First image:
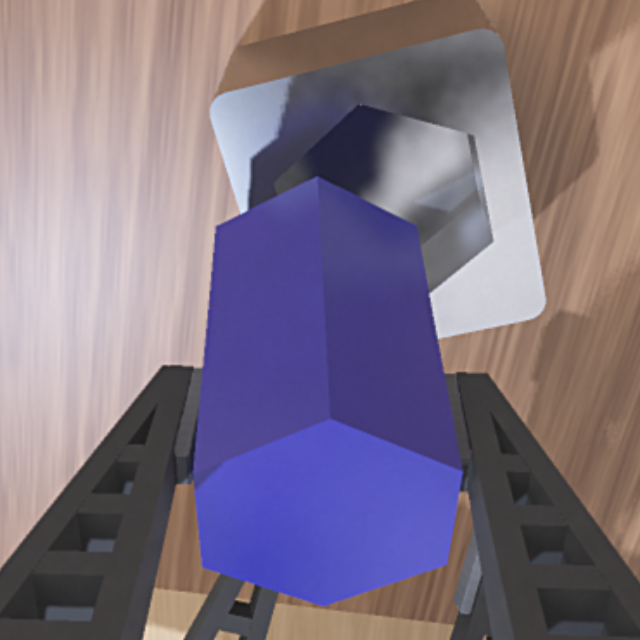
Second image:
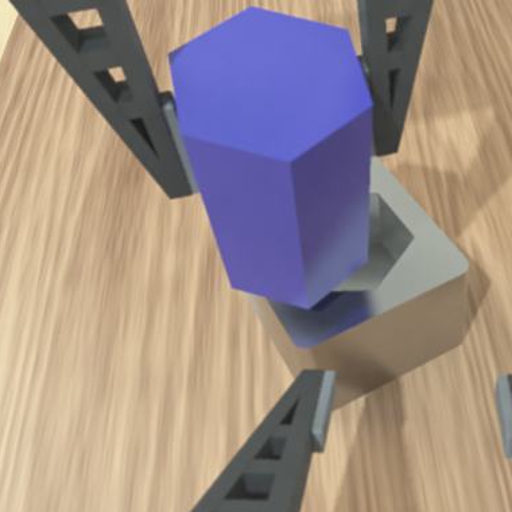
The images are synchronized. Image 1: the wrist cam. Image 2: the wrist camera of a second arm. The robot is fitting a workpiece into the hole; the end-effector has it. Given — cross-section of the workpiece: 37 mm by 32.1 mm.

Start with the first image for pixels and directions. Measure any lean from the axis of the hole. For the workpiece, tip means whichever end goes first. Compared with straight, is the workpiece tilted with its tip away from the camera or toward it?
It's tilted with its tip toward the camera.

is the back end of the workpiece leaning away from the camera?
yes

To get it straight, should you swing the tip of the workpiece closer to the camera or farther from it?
farther

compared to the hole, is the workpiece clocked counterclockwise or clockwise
clockwise

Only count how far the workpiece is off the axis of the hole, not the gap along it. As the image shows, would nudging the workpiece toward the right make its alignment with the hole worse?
No

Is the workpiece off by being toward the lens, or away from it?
Away from the lens, 6.1 mm.

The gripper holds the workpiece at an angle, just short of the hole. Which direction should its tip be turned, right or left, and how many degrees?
Right, 2 degrees
